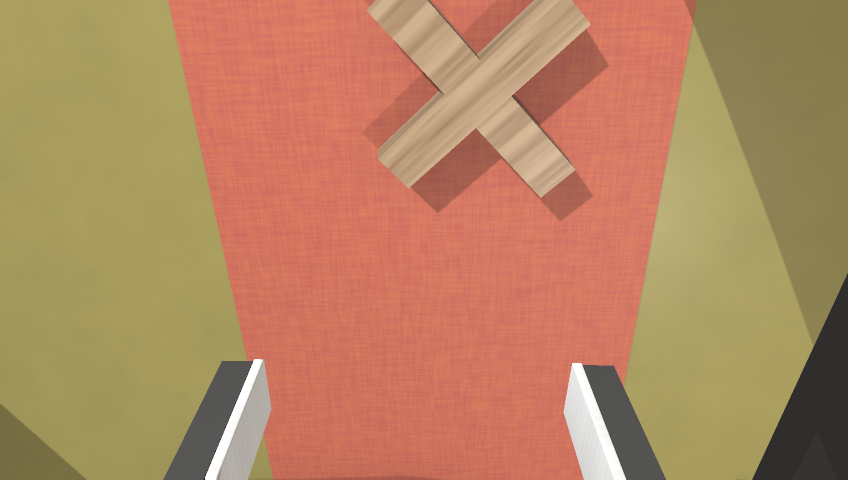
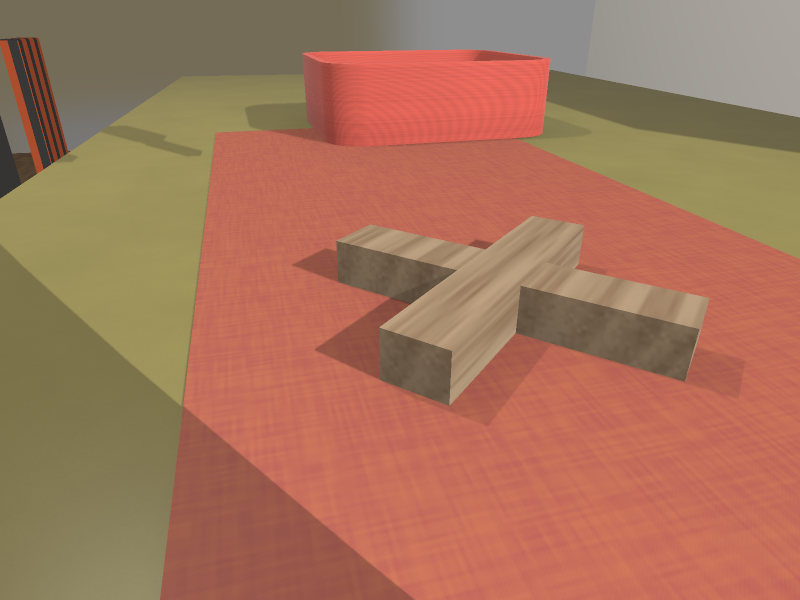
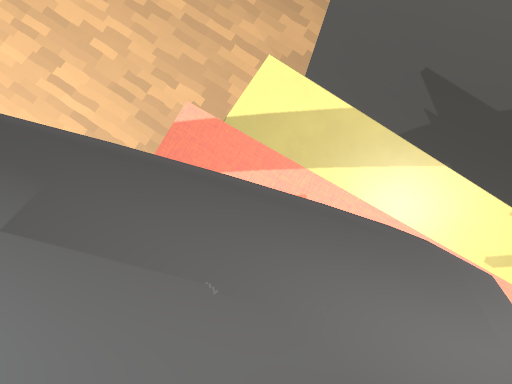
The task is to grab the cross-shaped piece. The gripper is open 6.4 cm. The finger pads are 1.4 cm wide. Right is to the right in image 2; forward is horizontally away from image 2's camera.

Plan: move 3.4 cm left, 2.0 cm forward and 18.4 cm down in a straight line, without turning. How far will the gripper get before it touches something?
About 16.3 cm
